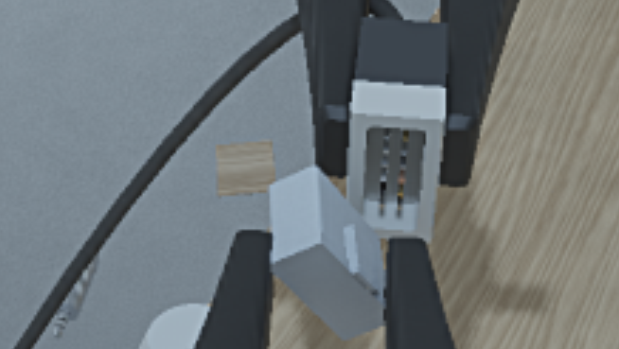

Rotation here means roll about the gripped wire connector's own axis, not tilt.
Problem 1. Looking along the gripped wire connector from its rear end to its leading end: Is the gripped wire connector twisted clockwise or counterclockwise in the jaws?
Counterclockwise

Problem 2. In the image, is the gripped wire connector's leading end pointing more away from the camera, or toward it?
Away

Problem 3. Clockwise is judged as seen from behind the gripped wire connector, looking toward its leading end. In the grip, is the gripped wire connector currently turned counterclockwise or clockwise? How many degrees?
32° counterclockwise
